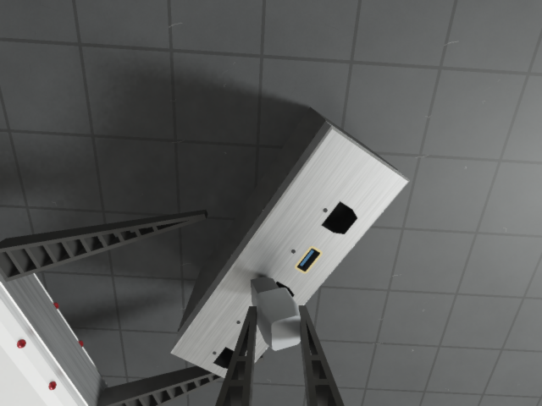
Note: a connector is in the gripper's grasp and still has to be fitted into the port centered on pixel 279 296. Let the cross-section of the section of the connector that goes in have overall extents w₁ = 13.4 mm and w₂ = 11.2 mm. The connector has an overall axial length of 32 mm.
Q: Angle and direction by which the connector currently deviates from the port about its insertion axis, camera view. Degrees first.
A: 34° counterclockwise
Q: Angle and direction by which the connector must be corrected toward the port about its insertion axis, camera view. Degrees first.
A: 34° clockwise
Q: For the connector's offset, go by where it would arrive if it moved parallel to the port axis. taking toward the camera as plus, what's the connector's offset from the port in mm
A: +6.8 mm
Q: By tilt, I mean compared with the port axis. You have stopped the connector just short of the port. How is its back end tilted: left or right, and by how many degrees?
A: Right, 19°
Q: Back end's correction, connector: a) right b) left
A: b
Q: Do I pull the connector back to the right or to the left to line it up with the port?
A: right
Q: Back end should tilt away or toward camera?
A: away
